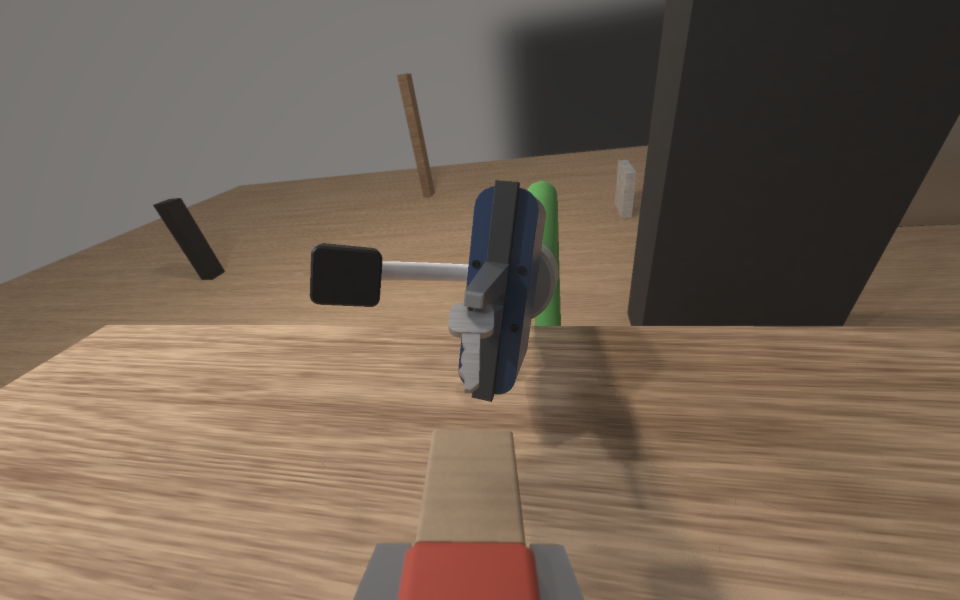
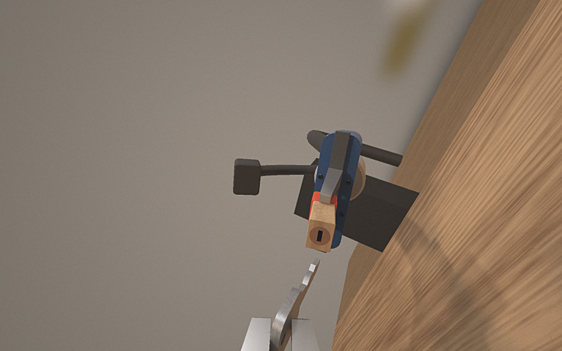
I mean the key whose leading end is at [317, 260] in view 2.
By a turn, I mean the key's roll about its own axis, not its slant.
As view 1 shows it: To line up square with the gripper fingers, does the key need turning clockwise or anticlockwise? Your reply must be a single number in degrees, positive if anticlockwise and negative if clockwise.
-4.8
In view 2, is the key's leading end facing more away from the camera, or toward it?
Away
